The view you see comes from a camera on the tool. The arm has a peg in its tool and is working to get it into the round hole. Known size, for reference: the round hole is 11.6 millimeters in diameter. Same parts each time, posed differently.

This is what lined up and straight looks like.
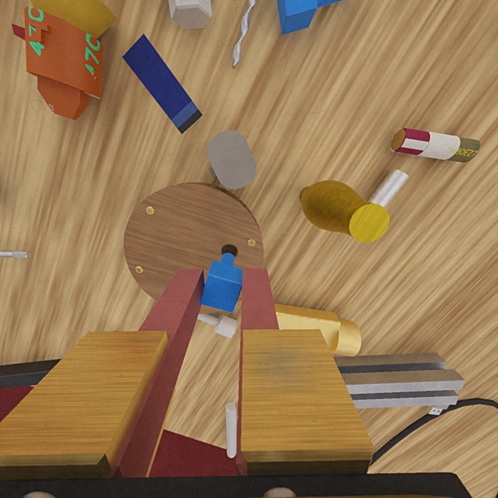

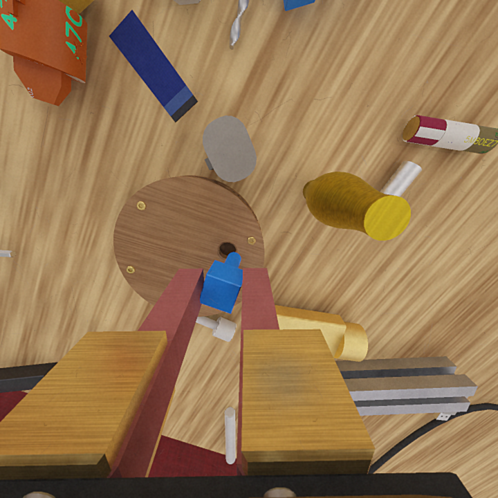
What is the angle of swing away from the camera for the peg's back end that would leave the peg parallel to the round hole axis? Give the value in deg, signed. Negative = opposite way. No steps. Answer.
-2
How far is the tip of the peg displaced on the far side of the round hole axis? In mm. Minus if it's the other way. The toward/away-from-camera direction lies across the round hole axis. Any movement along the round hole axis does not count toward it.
3.2
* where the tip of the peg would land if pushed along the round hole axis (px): (234, 257)

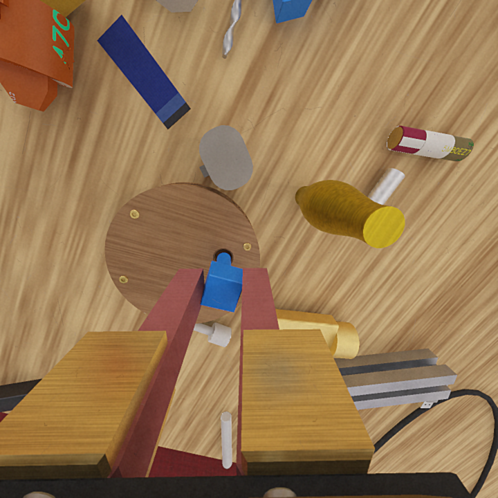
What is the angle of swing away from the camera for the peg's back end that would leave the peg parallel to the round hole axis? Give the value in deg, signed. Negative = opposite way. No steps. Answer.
0
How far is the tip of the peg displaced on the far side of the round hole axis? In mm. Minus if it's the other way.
0.4
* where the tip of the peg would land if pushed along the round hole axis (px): (223, 258)

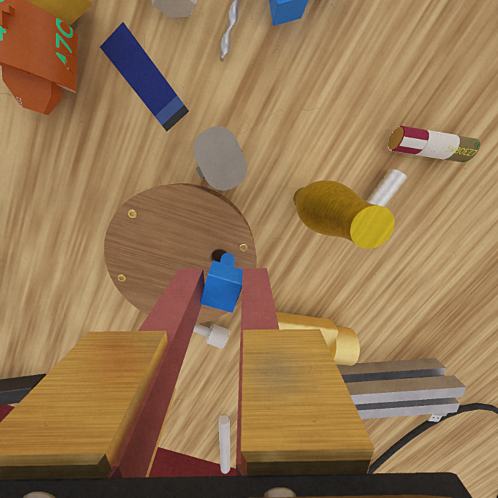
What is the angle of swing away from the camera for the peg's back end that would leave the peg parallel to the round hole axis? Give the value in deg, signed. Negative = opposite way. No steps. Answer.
-1
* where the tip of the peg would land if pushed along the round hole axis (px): (228, 258)

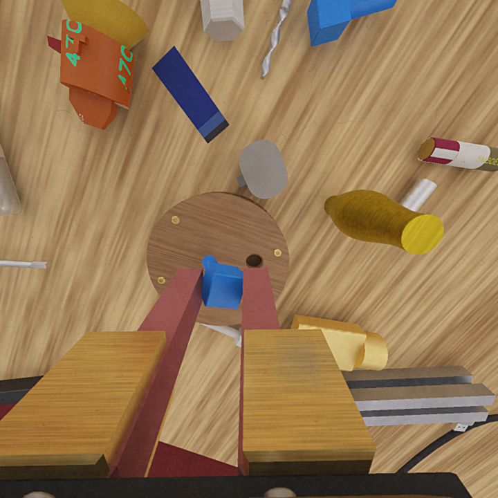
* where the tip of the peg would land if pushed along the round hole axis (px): (210, 257)

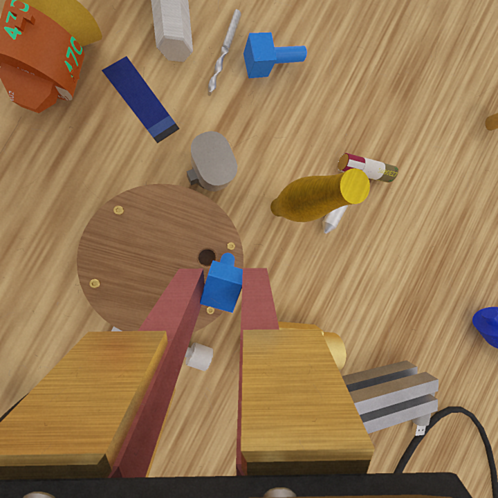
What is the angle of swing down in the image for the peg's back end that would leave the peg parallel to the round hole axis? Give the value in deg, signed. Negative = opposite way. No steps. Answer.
-16
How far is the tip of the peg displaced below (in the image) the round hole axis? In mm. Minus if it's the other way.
0.4
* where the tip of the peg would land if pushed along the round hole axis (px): (227, 258)

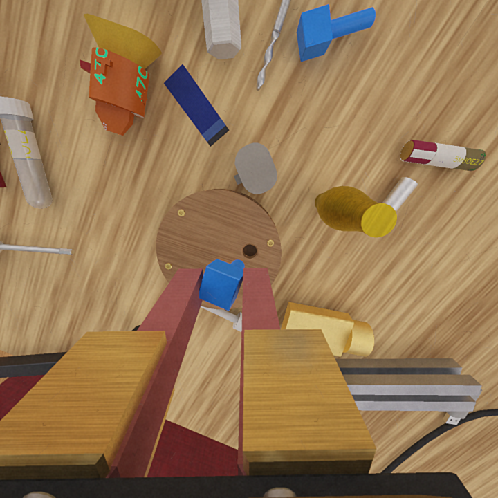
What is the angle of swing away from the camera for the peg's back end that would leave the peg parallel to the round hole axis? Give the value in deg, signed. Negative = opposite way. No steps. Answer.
6
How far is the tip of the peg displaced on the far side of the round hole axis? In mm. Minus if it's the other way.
2.2
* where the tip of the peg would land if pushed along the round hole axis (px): (241, 253)

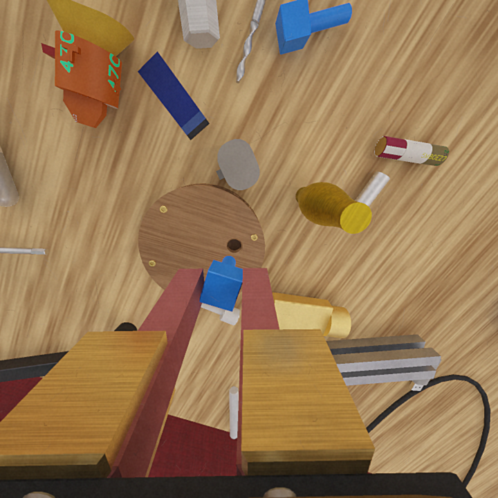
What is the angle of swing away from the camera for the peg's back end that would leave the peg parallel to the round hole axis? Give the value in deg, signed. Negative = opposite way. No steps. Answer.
5
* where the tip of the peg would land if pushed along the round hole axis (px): (230, 246)
